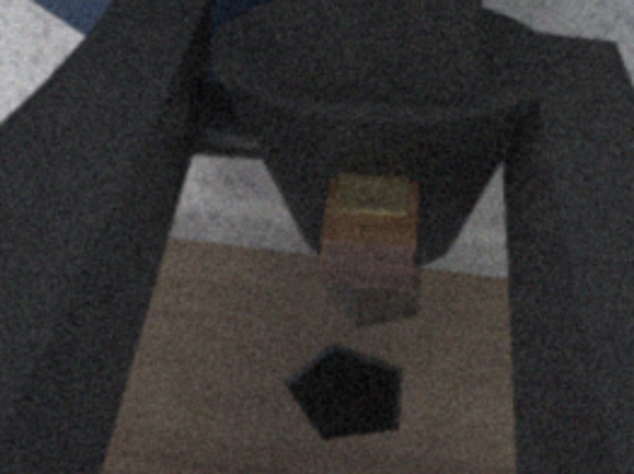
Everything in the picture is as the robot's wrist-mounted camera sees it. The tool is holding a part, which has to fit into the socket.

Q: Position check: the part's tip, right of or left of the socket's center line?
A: Right
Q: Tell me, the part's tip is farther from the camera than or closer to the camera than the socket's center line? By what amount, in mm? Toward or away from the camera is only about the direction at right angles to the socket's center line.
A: Farther, 3 mm
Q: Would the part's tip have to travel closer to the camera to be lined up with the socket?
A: Yes
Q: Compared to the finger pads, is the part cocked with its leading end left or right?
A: Right
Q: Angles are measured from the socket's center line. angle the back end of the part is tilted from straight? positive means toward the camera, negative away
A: +4°
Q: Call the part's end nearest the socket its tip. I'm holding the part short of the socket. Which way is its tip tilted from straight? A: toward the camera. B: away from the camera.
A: B
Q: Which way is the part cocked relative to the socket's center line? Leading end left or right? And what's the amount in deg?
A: Right, 4 degrees
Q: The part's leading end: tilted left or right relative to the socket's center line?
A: Right
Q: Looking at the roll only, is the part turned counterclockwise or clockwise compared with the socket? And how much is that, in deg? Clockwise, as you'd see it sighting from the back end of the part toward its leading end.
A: 0 degrees
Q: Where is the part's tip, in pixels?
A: (376, 290)
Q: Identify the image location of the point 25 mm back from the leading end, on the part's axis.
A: (380, 29)
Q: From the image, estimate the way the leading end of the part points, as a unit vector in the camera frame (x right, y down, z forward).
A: [0.03, 0.86, 0.51]
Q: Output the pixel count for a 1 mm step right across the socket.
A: 12.6
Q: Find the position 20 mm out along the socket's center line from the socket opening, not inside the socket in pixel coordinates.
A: (368, 194)
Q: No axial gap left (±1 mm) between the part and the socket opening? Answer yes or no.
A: No
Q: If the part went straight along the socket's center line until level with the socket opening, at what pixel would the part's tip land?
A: (368, 362)
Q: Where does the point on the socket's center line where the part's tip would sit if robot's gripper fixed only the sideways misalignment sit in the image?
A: (355, 317)
